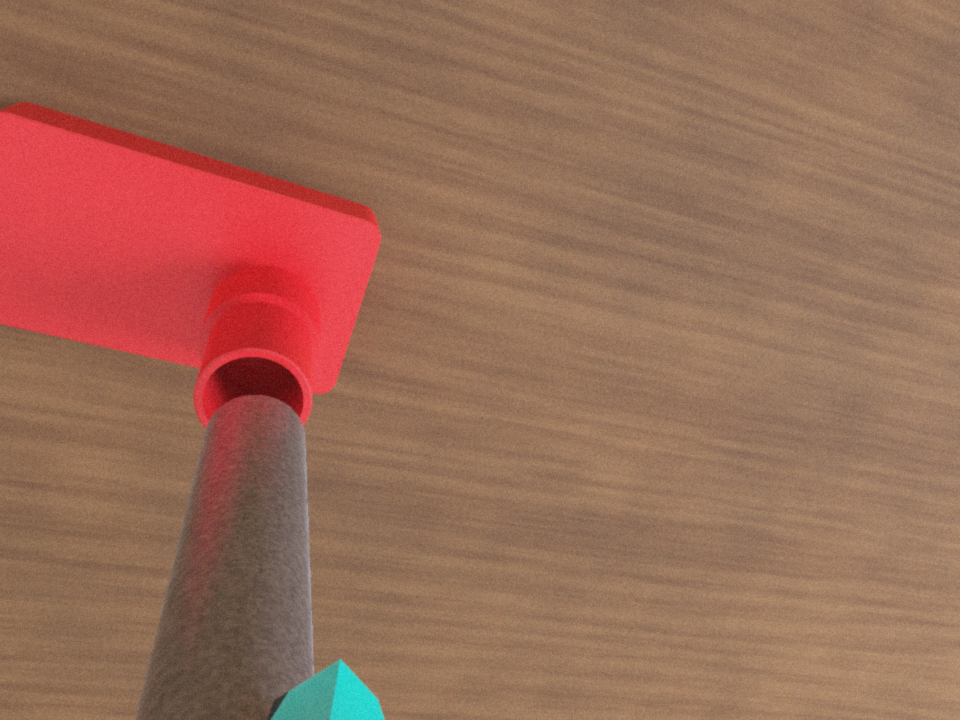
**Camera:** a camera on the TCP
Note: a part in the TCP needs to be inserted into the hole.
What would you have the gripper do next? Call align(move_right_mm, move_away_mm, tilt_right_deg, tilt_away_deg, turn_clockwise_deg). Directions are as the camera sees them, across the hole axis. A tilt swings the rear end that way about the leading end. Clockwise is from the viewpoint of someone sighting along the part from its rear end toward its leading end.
align(-1.2, 0.3, -1, 5, 0)
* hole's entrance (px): (253, 401)
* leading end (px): (255, 439)
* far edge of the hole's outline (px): (248, 442)
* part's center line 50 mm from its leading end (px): (236, 632)
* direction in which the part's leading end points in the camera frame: [-0.22, -0.34, 0.91]
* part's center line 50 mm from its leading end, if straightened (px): (228, 664)
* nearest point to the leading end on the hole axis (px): (248, 440)
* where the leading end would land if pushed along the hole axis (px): (260, 400)
